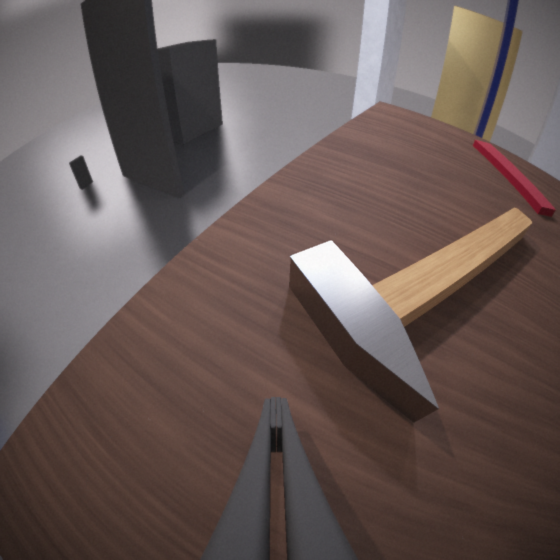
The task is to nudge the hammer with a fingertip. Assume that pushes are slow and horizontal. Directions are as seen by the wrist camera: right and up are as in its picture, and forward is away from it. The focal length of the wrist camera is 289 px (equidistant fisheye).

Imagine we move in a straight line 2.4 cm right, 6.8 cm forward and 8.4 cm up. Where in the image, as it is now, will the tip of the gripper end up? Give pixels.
(312, 244)

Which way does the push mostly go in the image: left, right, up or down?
up

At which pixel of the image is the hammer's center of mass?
(372, 307)

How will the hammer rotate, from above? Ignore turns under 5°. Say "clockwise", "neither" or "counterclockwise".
clockwise
